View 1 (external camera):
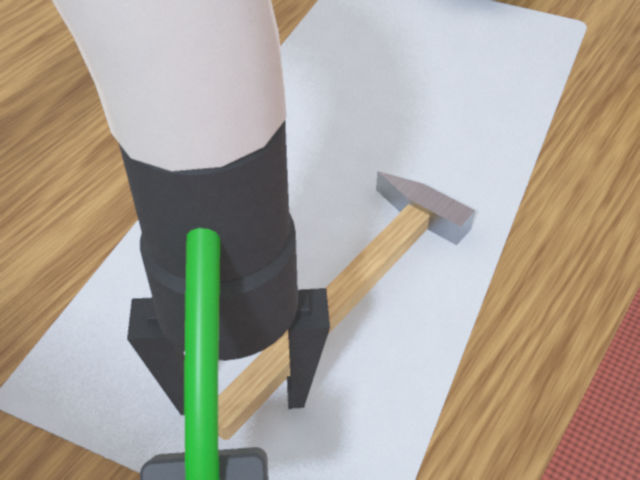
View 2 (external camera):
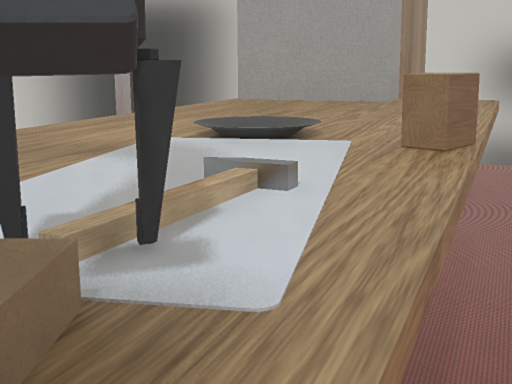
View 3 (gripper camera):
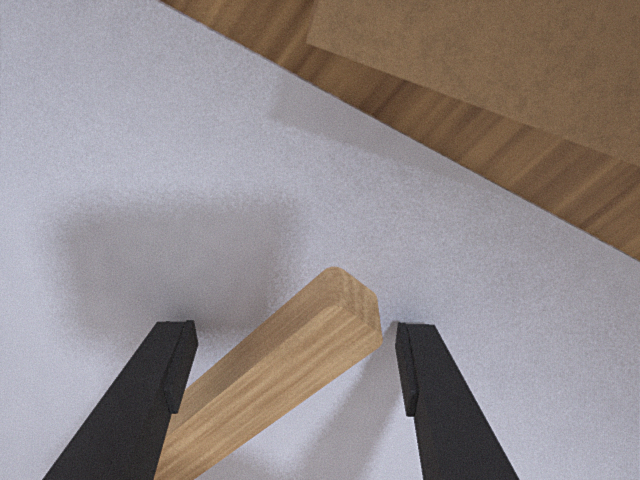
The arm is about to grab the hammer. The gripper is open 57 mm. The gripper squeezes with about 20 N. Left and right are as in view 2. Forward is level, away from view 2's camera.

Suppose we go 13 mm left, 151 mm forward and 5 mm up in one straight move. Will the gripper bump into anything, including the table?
Yes.
